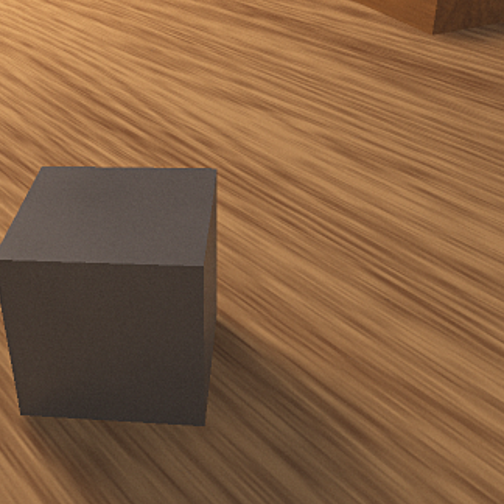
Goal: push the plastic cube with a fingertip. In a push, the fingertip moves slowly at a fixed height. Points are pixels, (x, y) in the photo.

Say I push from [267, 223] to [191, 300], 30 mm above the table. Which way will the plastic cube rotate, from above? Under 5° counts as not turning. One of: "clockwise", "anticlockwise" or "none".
clockwise
